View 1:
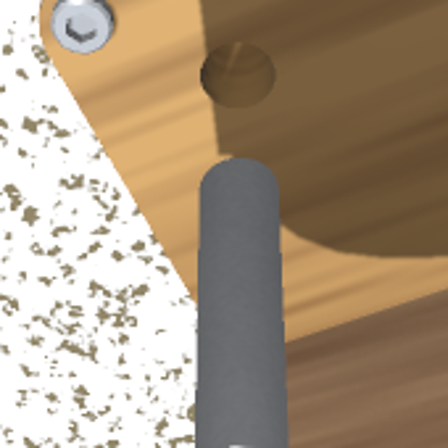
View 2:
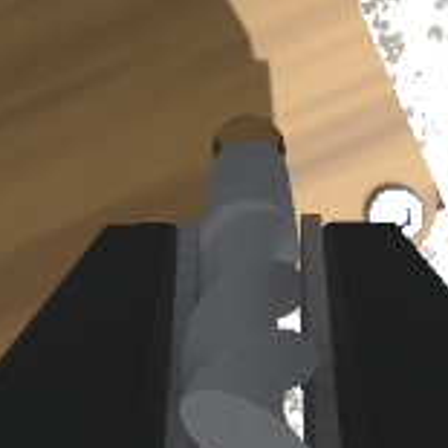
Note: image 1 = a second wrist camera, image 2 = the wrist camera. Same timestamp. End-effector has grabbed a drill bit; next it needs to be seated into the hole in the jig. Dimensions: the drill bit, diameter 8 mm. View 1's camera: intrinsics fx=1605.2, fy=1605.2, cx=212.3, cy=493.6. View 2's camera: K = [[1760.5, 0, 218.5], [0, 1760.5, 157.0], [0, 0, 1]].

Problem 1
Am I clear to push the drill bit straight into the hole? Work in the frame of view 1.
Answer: Yes. It's lined up and straight, so guide it straight in.
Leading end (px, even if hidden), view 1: [239, 186]
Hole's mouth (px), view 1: [237, 76]
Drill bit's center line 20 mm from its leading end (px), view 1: [240, 314]
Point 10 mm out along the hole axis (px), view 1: [238, 127]
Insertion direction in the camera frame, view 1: [0.01, -0.72, 0.69]
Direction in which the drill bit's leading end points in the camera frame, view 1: [0.01, -0.72, 0.69]
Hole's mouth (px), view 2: [249, 150]
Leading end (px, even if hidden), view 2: [249, 176]
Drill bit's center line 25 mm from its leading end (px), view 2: [249, 215]
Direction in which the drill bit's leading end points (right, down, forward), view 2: [0.02, -0.13, 0.99]
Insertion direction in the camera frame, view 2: [0.02, -0.13, 0.99]
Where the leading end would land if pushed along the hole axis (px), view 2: [248, 151]
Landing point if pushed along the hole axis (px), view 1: [237, 75]
